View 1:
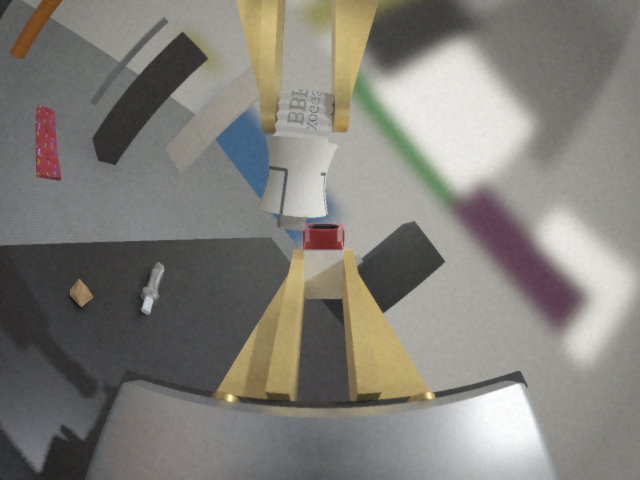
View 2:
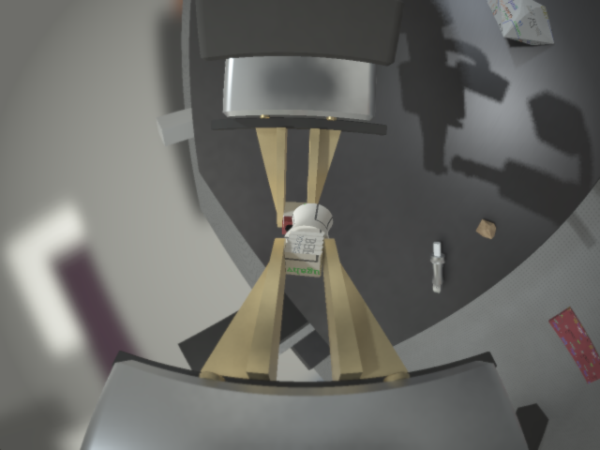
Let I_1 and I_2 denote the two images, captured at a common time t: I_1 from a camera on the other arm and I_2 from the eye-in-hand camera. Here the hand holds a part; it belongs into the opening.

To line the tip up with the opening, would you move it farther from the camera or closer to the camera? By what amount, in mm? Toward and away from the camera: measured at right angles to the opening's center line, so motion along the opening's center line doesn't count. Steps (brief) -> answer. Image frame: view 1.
View 1: tip at x=290, y=228, opening at x=323, y=226
View 2: tip at x=313, y=214, opening at x=294, y=228
Let g be the gap along the axis, d the offset away from view 1's camera, and s the offset to the right in view 1
s ≈ -10.3 mm
In view 1 it looks -0.6 mm out along the axis: 0.95 g + 0.31 d + 0.02 s = -0.6
In view 2 it looks -8.2 mm out along the axis: 0.51 g + 0.86 d + 0.1 s = -8.2
Solving: g = 2.9 mm, d = -10.0 mm
So: 10.0 mm farther
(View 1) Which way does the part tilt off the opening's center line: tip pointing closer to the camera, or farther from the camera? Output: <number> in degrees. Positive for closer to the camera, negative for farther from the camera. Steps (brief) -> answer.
If it were straight, the part would be seen about 72° from end-on
It's seen about 74° from end-on
Its tail end leans 74 - 72 = 2° farther from the camera, so its tip points closer to the camera
So: 2
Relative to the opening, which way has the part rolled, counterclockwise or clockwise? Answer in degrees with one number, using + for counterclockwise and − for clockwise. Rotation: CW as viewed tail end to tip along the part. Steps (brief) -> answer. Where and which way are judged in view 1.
Across its tip, its midline runs from x=277, y=226 to x=303, y=229
Matched to the opening, that would run from x=277, y=226 to x=303, y=230
So it's rolled about 2° counterclockwise
So: 2
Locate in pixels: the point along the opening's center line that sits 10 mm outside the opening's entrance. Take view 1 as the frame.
x=323, y=197
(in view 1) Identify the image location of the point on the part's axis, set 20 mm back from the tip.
x=299, y=160
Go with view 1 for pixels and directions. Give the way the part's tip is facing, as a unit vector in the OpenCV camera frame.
[-0.14, 0.95, 0.29]
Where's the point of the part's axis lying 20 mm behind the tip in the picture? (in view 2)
x=308, y=236
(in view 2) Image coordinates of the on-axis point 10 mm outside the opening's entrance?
x=293, y=238
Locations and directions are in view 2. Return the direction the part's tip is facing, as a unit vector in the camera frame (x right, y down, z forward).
[0.14, -0.53, 0.84]
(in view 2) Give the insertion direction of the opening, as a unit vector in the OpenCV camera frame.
[0.00, -0.49, 0.87]
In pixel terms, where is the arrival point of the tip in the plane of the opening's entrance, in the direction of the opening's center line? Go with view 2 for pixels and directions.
x=313, y=211
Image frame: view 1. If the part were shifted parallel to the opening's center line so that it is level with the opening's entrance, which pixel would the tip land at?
x=291, y=237
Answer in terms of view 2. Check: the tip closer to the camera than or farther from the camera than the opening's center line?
Closer
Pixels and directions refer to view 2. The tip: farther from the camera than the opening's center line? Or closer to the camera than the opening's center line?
Closer
